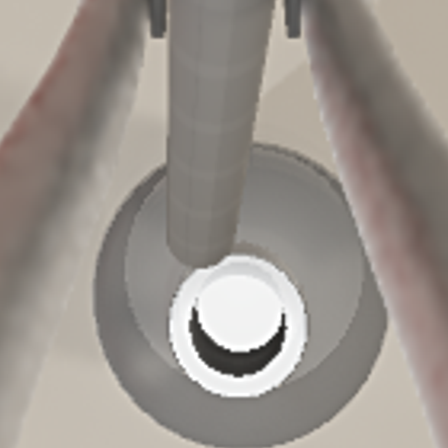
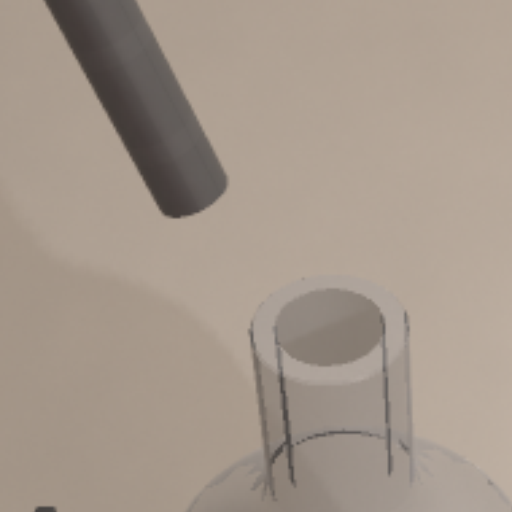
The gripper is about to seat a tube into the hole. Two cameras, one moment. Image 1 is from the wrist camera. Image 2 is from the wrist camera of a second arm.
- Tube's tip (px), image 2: (193, 193)
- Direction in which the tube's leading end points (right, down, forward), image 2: [0.34, 0.68, 0.66]
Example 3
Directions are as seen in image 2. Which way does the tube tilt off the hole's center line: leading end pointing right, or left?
Right
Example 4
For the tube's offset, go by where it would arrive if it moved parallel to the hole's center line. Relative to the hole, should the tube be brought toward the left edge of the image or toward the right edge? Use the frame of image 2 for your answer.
It should be brought toward the right edge.
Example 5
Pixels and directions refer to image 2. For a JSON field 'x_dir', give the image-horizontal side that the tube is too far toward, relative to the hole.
left
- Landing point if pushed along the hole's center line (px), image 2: (214, 344)
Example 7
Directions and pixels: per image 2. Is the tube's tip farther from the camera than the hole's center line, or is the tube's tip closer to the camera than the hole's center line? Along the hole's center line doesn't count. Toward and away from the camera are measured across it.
Closer
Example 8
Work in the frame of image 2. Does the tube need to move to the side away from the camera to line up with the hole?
Yes
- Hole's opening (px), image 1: (238, 325)
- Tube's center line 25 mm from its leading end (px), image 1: (206, 175)
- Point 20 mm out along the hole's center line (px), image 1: (236, 342)
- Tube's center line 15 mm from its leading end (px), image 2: (143, 99)
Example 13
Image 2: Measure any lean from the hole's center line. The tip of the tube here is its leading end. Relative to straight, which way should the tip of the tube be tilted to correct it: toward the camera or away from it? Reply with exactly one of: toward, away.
away
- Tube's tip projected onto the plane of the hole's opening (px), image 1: (207, 226)
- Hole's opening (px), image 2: (329, 326)
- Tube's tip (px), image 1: (200, 234)
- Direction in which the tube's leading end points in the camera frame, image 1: [-0.04, 0.50, 0.86]
